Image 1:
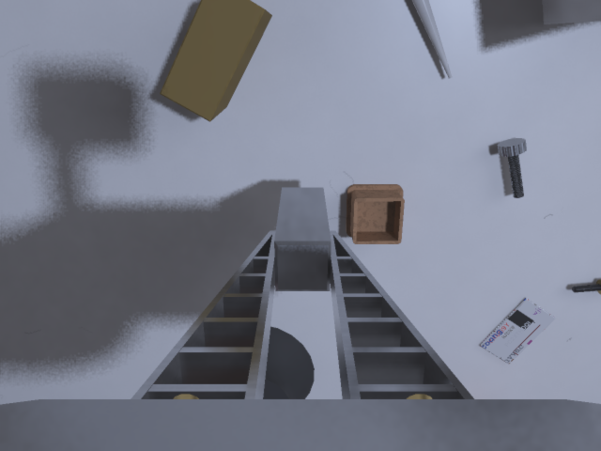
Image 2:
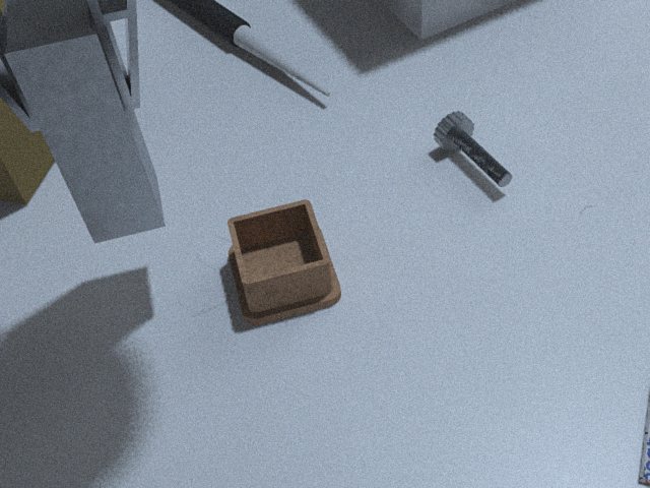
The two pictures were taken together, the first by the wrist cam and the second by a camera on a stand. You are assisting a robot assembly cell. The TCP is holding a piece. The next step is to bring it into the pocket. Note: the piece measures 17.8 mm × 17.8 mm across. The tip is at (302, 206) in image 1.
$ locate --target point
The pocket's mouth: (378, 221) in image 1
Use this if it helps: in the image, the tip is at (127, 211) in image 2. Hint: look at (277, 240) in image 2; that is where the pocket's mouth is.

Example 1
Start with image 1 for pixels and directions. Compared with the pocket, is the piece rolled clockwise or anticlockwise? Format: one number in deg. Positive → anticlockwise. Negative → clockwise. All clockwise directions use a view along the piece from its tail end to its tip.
0

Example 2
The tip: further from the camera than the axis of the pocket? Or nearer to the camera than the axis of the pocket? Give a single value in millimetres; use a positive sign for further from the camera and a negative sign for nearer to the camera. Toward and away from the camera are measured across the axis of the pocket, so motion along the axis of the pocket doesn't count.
-19.5

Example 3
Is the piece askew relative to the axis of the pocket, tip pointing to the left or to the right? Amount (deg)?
0°

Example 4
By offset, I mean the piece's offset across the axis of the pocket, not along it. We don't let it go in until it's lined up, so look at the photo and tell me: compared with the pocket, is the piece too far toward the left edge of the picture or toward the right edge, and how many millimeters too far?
Toward the left edge, 31.6 mm

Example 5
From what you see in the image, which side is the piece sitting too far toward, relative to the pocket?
The left
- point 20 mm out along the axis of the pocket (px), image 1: (385, 238)
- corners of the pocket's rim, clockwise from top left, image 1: (357, 201), (401, 201), (398, 241), (356, 241)
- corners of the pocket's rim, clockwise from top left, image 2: (233, 221), (304, 203), (323, 259), (247, 278)
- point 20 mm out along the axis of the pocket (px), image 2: (267, 188)
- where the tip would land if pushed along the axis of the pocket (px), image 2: (139, 240)
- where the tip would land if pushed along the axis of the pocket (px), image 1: (302, 198)

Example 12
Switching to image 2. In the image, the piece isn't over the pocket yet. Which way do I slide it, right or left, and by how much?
Right, 34.6 mm

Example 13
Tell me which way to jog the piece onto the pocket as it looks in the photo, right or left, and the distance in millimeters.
Right, 34.6 millimeters
